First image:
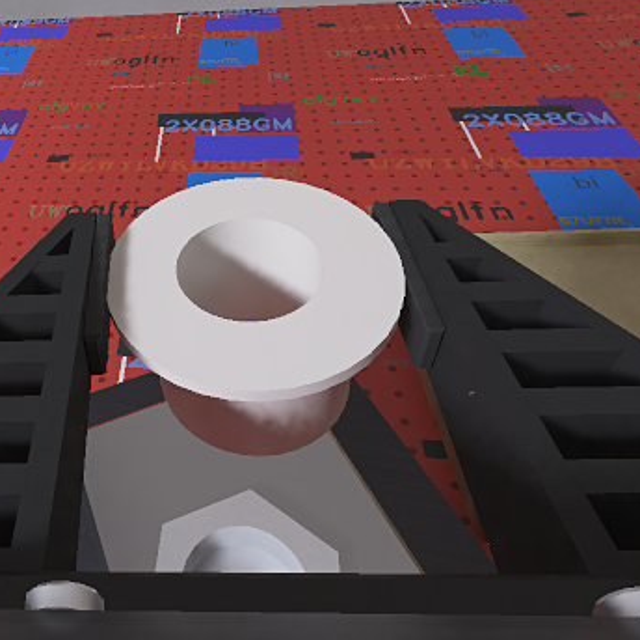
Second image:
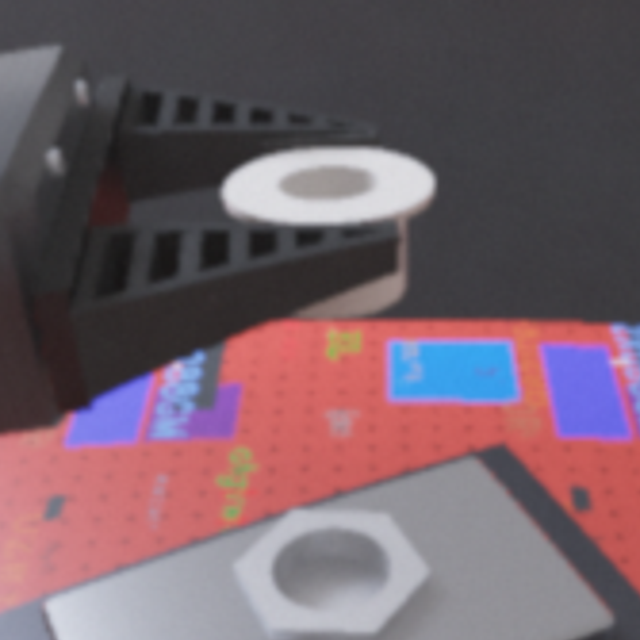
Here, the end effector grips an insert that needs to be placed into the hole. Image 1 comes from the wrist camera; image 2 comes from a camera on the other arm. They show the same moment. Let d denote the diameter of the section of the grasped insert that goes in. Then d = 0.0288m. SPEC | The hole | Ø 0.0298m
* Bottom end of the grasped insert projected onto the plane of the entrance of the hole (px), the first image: [246, 580]
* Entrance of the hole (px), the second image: [331, 567]
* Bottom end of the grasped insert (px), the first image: [252, 368]
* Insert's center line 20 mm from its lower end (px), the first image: [248, 278]
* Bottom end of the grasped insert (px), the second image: [331, 285]
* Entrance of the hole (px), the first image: [244, 592]
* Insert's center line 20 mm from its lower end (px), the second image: [328, 194]
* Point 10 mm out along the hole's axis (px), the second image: [329, 537]
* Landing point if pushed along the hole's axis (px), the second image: [342, 568]
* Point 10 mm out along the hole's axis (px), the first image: [245, 574]

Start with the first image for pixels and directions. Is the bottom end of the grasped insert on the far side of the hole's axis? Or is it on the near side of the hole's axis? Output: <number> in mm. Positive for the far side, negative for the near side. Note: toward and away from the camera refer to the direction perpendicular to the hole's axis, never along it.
+3

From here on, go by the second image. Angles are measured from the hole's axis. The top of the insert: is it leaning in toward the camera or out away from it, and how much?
Out away from the camera, 2 degrees

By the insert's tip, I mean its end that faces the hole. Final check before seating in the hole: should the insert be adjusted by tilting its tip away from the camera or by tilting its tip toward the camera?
It should be adjusted by tilting its tip 2° away from the camera.

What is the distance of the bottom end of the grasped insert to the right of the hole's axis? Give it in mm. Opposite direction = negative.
+3

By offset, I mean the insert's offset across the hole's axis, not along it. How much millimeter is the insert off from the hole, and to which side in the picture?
3 mm to the right
